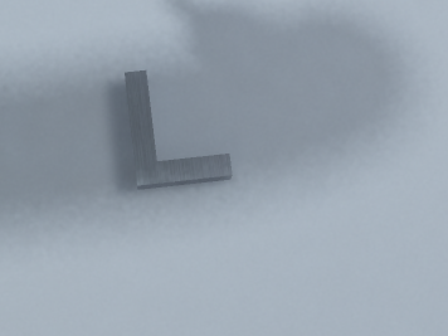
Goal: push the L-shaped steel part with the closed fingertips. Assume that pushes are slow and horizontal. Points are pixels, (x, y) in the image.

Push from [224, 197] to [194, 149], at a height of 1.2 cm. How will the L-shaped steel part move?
It slides, and turns counterclockwise by about 20° (seen from above).

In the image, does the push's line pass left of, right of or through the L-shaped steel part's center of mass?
Right of it

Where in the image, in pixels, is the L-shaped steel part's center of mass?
[161, 145]

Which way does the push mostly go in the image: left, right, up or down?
up
